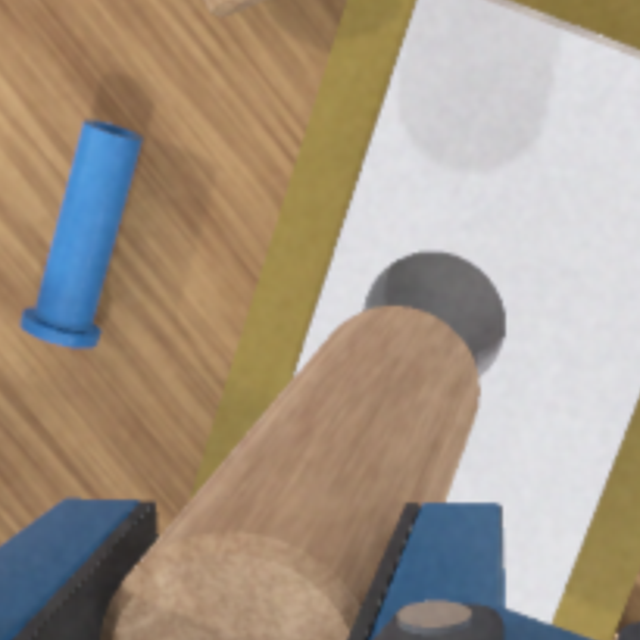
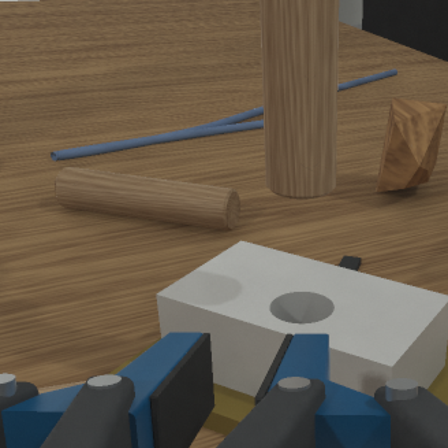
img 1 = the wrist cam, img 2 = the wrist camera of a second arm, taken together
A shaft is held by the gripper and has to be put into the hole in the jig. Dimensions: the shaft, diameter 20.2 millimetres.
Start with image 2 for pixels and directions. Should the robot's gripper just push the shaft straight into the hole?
Yes. It's lined up and straight, so slide it straight in.

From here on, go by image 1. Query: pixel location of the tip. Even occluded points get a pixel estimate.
(397, 387)

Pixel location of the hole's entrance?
(434, 322)

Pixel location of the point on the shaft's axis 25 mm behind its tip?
(366, 441)

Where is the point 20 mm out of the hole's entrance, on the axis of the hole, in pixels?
(417, 352)

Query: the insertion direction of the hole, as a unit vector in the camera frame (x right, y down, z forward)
[0.02, -0.29, 0.96]

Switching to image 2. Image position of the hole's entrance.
(302, 307)

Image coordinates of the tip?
(301, 187)

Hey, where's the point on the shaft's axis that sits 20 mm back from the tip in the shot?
(300, 118)

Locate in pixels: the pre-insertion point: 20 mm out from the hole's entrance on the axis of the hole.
(301, 249)

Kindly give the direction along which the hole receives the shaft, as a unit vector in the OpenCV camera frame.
[-0.05, 0.85, 0.52]

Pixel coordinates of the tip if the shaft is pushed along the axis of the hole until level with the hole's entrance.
(302, 307)

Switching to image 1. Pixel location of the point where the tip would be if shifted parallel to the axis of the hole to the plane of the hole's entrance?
(434, 322)
